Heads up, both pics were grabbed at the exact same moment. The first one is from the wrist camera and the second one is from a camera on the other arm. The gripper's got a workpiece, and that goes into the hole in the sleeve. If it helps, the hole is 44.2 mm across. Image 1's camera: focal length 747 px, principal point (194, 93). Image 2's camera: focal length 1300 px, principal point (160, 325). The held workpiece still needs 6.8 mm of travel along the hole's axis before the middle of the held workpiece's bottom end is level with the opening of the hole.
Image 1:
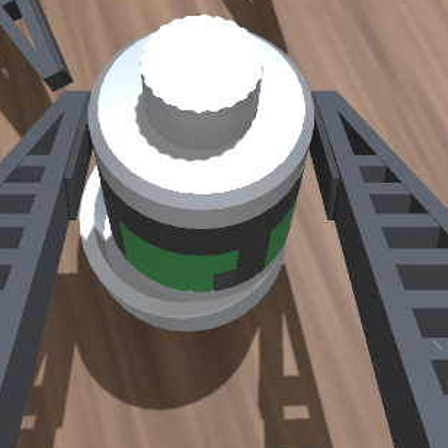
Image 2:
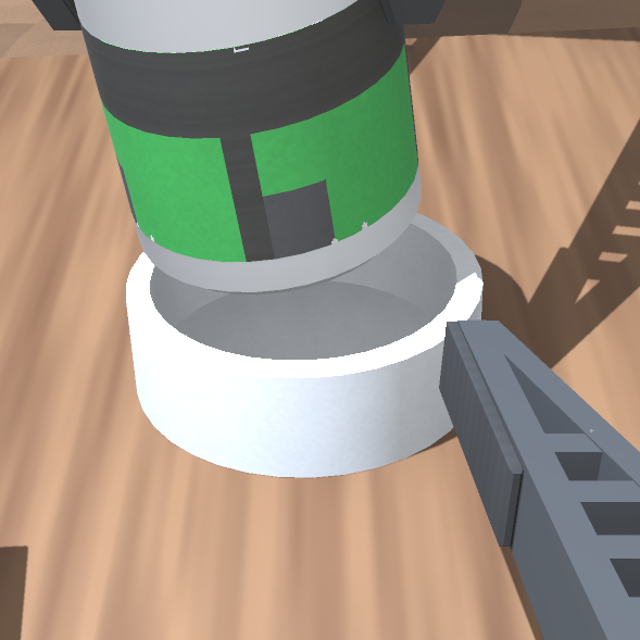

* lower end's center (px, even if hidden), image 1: (199, 217)
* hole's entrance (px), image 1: (183, 210)
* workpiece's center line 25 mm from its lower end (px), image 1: (200, 163)
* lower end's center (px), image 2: (279, 216)
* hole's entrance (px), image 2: (301, 274)
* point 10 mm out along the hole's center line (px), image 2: (298, 213)
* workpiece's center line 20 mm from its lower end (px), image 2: (256, 95)
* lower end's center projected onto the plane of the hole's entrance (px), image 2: (281, 256)
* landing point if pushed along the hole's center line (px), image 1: (201, 226)
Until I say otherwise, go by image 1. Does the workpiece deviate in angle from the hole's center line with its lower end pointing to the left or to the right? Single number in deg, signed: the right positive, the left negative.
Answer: -6
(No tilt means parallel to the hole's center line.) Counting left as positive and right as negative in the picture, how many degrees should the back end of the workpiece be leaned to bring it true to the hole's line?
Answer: 6°
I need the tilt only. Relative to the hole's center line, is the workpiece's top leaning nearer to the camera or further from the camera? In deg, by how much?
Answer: 6° further
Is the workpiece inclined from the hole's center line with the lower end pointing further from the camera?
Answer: no
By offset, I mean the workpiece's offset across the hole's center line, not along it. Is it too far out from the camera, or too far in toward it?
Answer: Too far in toward the camera, 5.1 mm.
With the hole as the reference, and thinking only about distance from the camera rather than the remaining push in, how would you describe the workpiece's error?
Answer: Closer to the camera than the target
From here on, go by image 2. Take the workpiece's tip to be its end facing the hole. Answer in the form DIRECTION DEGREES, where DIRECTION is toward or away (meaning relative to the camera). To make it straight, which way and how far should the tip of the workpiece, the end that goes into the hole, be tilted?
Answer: toward 6
